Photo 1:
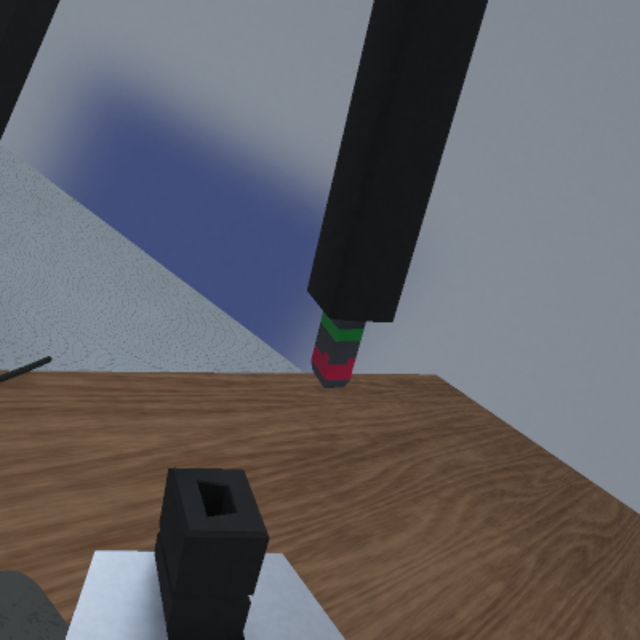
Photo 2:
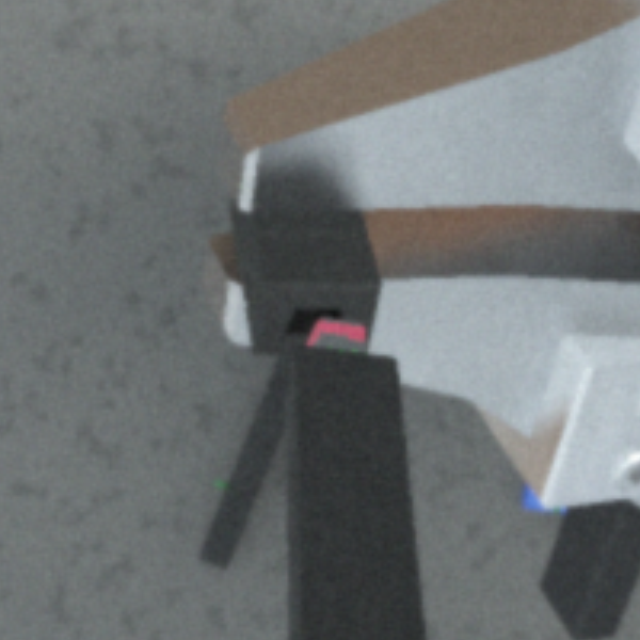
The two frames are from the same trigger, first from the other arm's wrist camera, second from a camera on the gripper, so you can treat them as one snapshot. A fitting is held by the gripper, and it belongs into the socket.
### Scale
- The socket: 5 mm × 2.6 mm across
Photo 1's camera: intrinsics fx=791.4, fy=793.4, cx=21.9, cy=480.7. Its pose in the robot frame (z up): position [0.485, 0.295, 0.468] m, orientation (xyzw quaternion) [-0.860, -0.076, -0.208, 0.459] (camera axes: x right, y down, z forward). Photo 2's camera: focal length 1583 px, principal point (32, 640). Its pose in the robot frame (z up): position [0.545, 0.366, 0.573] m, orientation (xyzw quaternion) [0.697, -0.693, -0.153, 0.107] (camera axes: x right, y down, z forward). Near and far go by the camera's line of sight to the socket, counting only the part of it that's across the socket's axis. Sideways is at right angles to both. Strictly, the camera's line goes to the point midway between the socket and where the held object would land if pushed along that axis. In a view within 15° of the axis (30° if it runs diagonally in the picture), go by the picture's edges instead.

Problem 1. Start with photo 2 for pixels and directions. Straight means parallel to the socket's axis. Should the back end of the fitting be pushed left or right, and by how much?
Right, 5°

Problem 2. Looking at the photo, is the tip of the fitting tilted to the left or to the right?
To the right.

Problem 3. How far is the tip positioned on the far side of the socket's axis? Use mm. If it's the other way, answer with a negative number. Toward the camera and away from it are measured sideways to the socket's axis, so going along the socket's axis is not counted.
-7.2

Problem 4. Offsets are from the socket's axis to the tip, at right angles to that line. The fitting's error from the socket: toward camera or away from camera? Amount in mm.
Toward camera, 7.2 mm.

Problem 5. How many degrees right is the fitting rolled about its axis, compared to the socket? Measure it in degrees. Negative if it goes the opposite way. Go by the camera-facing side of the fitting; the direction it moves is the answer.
+3

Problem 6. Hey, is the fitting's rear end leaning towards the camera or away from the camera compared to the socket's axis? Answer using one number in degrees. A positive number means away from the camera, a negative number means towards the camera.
-3

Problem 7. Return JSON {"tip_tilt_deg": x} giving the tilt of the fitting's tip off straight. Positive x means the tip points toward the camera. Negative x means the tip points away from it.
{"tip_tilt_deg": -3}

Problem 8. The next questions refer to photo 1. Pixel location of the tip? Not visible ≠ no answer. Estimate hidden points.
(328, 379)

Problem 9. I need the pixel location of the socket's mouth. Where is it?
(217, 498)

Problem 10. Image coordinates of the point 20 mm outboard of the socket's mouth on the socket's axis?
(263, 287)

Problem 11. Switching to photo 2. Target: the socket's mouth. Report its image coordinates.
(316, 323)

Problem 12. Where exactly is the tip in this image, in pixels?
(338, 330)

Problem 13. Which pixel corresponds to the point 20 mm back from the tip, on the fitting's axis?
(347, 500)

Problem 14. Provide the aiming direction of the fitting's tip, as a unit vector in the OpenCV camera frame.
[0.11, -0.69, 0.71]

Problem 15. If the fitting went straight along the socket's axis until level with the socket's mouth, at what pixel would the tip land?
(318, 245)

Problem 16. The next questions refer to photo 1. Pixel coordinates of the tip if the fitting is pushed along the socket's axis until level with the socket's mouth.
(295, 492)
